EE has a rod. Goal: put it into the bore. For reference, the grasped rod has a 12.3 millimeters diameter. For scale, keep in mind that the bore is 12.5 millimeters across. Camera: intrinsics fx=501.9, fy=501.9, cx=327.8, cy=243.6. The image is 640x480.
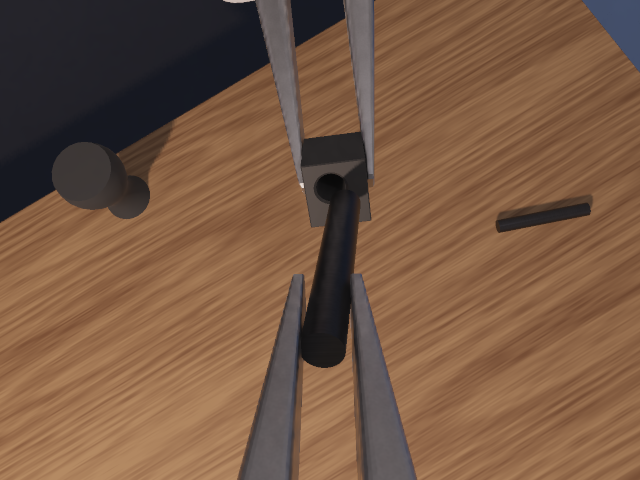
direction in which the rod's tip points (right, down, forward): [0.10, -0.53, 0.85]
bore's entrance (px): (331, 188)
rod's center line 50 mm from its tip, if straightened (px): (349, 275)
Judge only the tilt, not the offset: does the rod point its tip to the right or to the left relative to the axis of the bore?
right
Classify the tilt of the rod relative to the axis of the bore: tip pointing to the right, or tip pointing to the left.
right
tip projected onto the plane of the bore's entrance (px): (344, 191)
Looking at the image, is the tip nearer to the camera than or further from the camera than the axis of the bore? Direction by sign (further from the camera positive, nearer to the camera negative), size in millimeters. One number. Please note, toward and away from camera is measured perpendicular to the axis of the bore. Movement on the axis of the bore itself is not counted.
1.5
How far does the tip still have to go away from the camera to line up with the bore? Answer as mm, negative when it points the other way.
-1.5
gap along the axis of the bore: 11.2 mm
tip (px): (345, 203)
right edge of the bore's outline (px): (346, 188)
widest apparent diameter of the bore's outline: 30 px
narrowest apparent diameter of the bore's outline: 27 px
